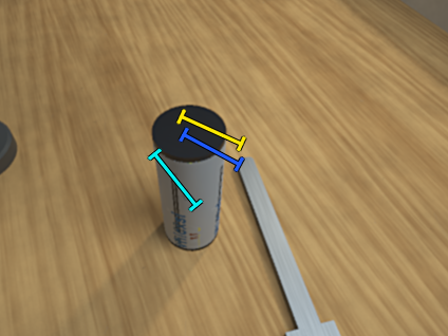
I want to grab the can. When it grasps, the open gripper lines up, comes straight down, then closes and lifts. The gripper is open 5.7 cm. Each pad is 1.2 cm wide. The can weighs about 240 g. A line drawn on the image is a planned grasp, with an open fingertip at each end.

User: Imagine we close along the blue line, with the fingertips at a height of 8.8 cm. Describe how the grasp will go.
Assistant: A finger catches its edge, and pushes it aside.
